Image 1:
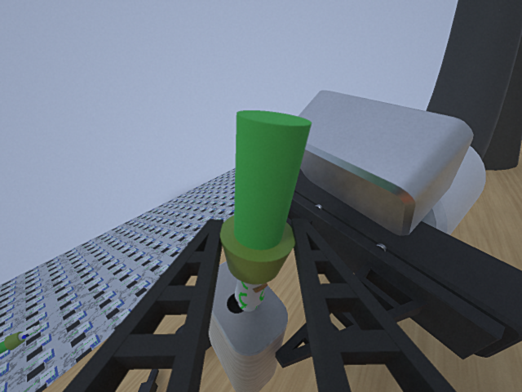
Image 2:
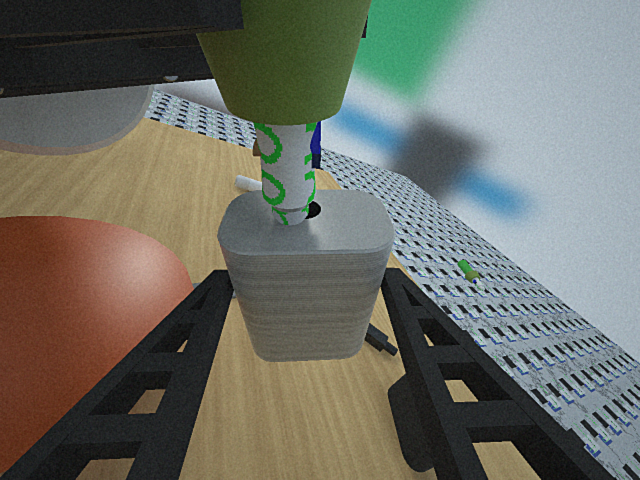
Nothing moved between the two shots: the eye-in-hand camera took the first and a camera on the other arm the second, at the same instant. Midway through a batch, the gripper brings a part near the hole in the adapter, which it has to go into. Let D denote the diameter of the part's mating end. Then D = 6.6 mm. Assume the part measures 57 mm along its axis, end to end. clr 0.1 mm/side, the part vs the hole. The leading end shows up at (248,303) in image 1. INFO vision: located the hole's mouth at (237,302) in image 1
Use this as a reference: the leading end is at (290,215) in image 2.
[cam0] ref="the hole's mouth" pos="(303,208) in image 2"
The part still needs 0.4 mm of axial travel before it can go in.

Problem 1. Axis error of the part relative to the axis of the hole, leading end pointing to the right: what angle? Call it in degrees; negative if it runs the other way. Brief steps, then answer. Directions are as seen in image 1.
Leading end at (248,303)
50 mm back along its center line: (269,152)
If it were straight, that would be at (252,157)
The difference has a component of 18.3 px to the right
At about 5.2 px/mm, that's 18.3 / 5.2 = 3.5 mm
Its tail end leans asin(3.5 / 50) = 4° that way, so its leading end points to the left
So: -4
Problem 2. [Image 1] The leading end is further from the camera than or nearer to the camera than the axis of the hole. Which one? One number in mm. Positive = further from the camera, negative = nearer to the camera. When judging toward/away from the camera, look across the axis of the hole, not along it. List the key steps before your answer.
Image 1: leading end at (248,303), hole at (237,302)
Image 2: leading end at (290,215), hole at (303,208)
Let g be the gap along the axis, d the offset away from image 1's camera, and s the offset to the right in image 1
s ≈ 3.5 mm
In image 1 it looks -0.4 mm out along the axis: 0.48 g + 0.88 d - 0.04 s = -0.4
In image 2 it looks -1.1 mm out along the axis: 0.83 g - 0.32 d - 0.47 s = -1.1
Solving: g = 0.4 mm, d = -0.5 mm
So: -0.5
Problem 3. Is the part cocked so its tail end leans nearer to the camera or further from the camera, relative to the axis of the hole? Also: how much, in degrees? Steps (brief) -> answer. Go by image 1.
If it were straight, the part would be seen about 28° from end-on
It's seen about 32° from end-on
Its tail end leans 32 - 28 = 4° further from the camera, so its leading end points nearer to the camera
So: further, 4 degrees
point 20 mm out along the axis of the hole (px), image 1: (236,262)
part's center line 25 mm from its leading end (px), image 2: (281,46)
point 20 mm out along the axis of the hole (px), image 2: (301,91)
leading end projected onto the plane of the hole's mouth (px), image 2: (290,216)
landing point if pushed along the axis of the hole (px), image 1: (248,303)
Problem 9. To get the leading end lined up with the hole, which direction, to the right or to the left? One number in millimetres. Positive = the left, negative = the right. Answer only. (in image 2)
-2.5
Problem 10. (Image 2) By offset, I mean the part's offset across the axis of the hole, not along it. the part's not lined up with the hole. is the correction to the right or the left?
to the right
